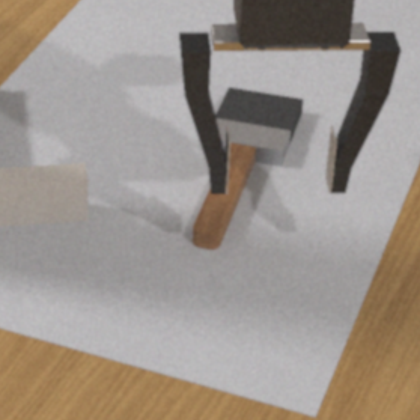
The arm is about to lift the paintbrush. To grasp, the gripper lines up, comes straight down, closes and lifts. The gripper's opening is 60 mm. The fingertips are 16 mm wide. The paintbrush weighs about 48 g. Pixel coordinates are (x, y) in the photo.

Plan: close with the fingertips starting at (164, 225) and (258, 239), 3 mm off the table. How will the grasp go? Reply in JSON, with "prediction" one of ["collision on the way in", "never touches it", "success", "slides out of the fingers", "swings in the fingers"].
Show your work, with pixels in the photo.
Way in: clear.
The fingers overlap it by 9 mm from their tips.
Width at the pads: 18 mm
Once gripped, the pads press on it head-on.
Weight: about 48 g
Center of mass: (243, 149), 92 mm horizontally from the middle of where it's gripped
The pads can hold that.
Answer: {"prediction": "success"}
